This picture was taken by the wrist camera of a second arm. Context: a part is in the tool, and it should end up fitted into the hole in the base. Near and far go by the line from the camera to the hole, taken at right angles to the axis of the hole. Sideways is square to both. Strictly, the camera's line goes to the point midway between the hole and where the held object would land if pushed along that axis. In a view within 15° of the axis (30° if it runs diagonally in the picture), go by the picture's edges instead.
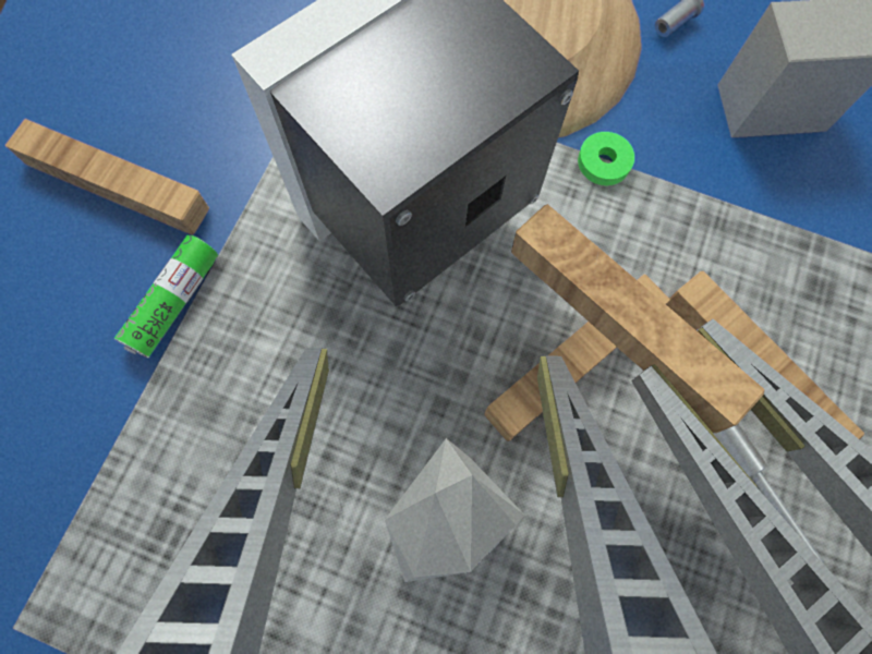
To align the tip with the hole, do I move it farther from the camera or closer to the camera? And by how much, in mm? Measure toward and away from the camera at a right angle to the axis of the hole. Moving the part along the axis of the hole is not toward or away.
Farther, 3.7 mm

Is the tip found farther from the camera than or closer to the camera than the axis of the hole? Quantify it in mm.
Closer, 3.7 mm
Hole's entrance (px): (485, 201)
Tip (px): (527, 227)
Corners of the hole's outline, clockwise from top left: (468, 203), (505, 176), (500, 200), (466, 226)
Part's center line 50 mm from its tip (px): (648, 333)
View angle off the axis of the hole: 71.9 degrees
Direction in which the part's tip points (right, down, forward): [-0.70, -0.68, 0.22]
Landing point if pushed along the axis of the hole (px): (491, 190)
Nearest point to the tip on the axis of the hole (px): (520, 238)
